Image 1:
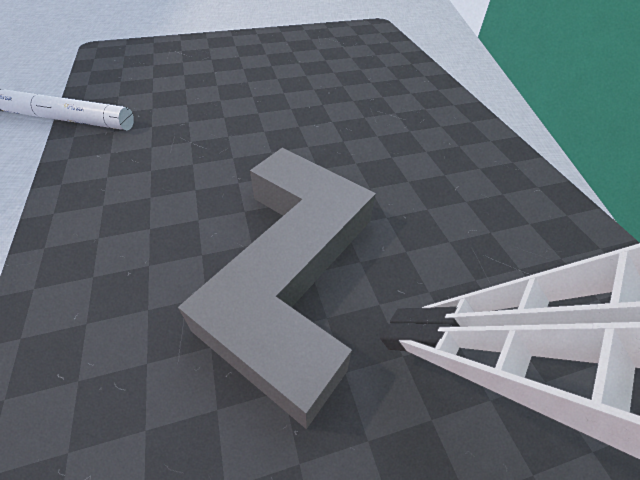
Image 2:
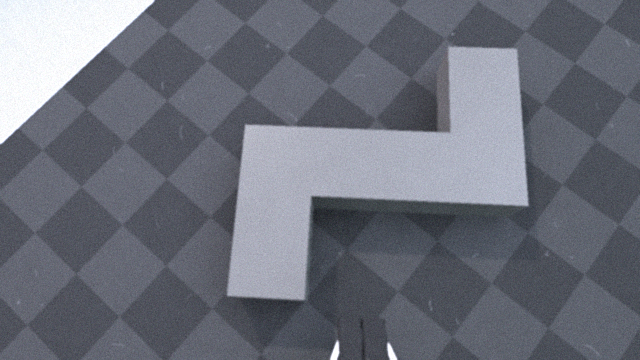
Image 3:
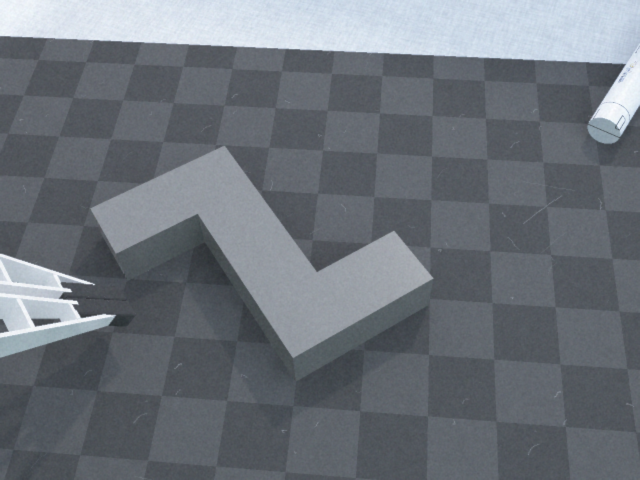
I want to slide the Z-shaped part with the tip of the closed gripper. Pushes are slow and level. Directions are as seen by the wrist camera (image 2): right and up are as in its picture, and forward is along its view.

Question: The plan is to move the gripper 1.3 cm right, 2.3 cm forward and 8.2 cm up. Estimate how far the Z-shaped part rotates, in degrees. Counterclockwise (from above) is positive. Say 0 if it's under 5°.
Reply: 0

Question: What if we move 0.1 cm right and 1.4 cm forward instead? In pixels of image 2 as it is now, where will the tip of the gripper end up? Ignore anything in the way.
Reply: (360, 313)
